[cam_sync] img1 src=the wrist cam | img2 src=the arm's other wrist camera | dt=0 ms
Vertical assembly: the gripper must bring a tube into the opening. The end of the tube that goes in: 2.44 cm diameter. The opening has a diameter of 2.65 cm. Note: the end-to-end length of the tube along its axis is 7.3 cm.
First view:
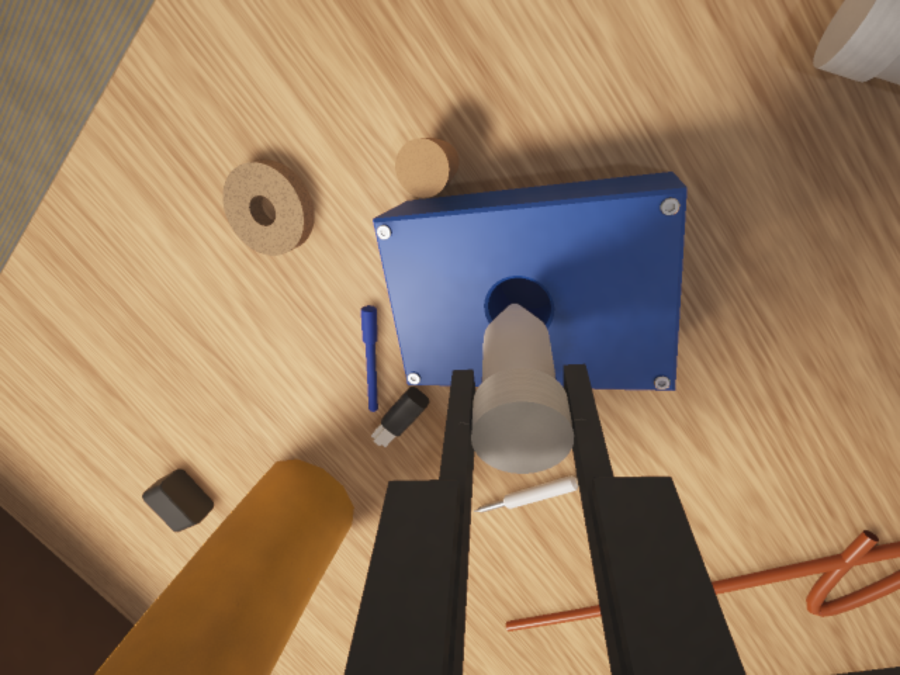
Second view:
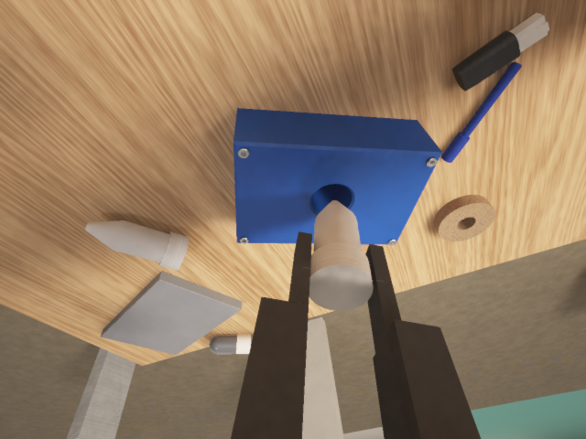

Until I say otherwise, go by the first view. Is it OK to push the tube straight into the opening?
Not yet. Swing the tube's tail end 13° left and 4° towards the camera, pivoting on its tip. Move the tube 1.5 mm right. Then guide it straight in.
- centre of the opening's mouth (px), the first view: [518, 309]
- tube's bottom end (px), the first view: [514, 309]
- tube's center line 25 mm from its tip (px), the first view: [516, 344]
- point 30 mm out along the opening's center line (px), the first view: [505, 341]
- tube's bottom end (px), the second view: [334, 204]
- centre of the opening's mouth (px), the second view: [332, 201]
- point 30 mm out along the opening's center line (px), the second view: [341, 236]
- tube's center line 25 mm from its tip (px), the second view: [335, 227]
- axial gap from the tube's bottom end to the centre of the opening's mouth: 1.8 mm
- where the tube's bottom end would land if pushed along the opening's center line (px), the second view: [334, 202]
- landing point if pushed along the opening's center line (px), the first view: [515, 308]
